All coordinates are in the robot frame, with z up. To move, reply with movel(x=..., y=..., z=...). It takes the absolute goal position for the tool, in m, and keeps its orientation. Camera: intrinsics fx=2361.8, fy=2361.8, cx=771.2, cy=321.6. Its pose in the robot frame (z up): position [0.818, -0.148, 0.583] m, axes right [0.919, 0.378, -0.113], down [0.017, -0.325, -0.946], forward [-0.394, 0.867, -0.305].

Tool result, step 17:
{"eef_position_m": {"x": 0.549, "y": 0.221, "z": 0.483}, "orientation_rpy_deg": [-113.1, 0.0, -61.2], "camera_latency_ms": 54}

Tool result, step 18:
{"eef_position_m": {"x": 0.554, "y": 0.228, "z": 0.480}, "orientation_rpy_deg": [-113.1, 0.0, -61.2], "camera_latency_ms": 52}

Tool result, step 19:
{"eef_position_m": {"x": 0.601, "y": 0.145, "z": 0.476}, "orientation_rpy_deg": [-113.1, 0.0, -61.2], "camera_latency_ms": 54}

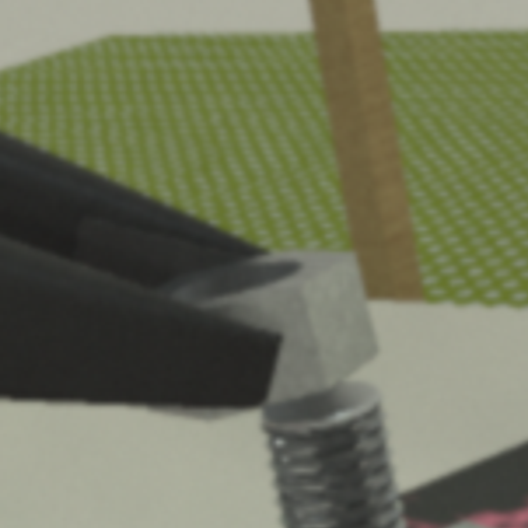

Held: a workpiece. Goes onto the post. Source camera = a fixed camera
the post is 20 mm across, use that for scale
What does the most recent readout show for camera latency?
54 ms
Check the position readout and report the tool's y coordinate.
0.145 m
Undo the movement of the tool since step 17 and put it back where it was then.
movel(x=0.549, y=0.221, z=0.483)
